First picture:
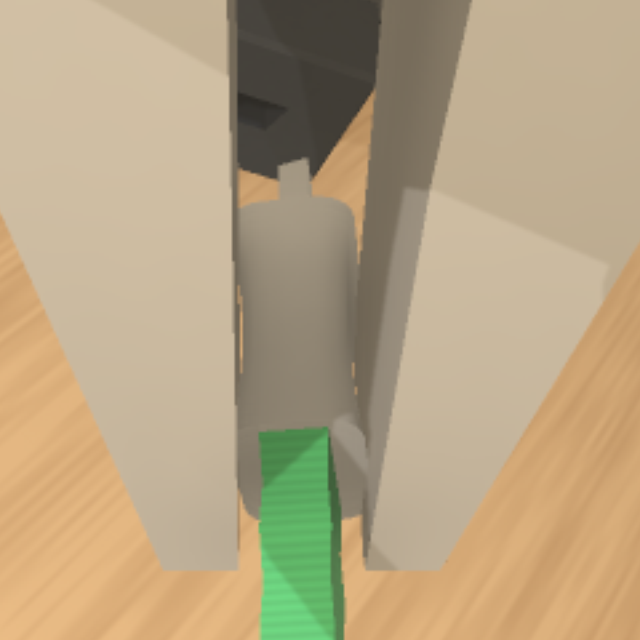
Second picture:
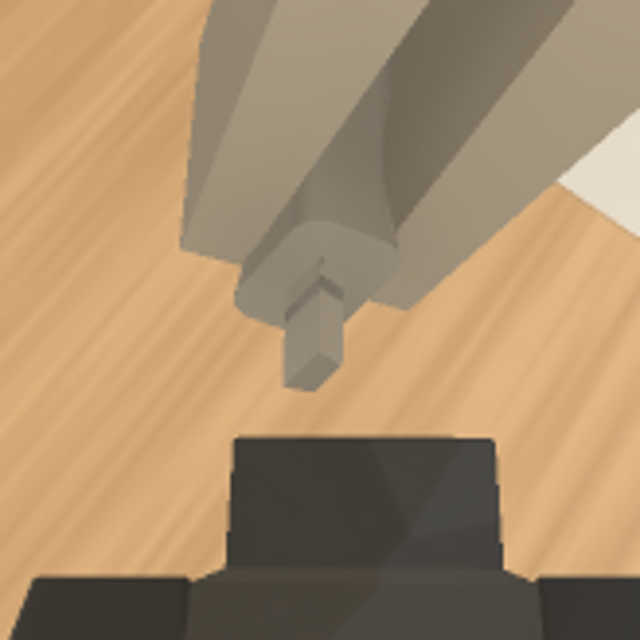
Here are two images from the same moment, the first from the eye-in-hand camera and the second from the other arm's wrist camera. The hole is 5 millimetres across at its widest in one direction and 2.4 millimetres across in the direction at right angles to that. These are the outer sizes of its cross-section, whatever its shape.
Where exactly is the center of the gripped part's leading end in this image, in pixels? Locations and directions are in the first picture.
(296, 181)

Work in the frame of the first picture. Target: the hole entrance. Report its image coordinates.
(246, 109)

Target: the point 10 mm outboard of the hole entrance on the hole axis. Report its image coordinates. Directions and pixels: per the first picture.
(246, 228)

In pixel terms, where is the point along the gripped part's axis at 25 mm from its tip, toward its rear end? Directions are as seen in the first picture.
(303, 531)

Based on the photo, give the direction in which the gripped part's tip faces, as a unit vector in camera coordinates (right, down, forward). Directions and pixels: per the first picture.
[0.00, -0.86, 0.51]

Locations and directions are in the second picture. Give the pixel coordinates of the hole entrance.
(364, 491)

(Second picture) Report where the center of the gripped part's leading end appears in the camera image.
(314, 374)

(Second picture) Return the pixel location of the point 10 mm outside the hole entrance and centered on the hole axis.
(363, 327)

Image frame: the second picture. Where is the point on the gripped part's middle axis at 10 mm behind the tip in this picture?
(317, 226)

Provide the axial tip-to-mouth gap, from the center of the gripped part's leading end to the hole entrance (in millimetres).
6.2 mm

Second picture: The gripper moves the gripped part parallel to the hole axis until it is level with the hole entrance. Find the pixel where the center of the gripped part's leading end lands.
(312, 478)

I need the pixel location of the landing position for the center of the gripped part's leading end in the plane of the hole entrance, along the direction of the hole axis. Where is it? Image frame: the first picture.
(294, 109)

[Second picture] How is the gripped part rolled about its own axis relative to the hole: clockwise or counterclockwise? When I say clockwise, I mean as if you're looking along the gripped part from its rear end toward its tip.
Clockwise

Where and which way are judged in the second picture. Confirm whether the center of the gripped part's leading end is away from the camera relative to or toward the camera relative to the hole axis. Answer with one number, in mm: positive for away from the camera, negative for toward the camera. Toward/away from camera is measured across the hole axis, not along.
-1.2

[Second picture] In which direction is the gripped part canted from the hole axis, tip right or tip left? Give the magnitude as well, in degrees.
0 deg

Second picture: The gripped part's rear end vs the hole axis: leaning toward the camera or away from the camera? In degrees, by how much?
0 deg
